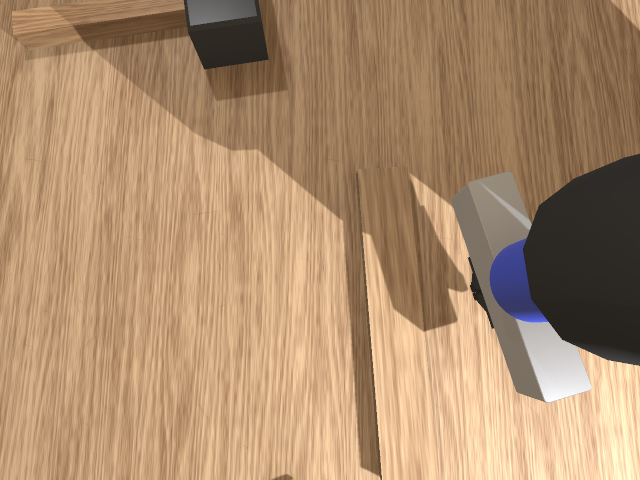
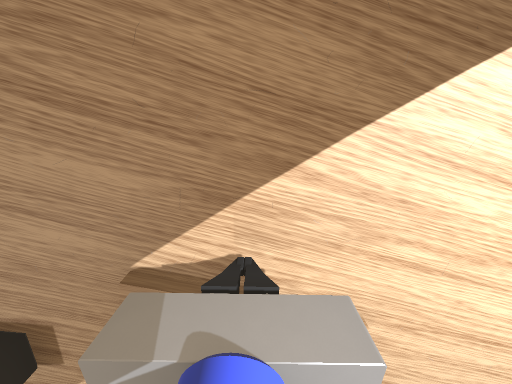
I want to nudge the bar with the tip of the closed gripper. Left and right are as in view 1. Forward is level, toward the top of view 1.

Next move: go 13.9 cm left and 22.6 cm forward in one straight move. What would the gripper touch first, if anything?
The bar
